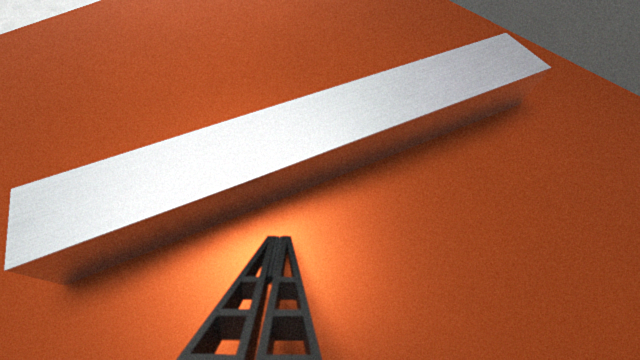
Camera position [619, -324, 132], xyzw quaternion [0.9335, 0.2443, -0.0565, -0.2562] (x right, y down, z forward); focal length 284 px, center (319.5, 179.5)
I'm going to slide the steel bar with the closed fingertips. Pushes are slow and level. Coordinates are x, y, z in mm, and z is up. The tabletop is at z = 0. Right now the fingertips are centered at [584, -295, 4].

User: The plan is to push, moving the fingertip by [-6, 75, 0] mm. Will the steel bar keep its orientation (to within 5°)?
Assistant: Yes.
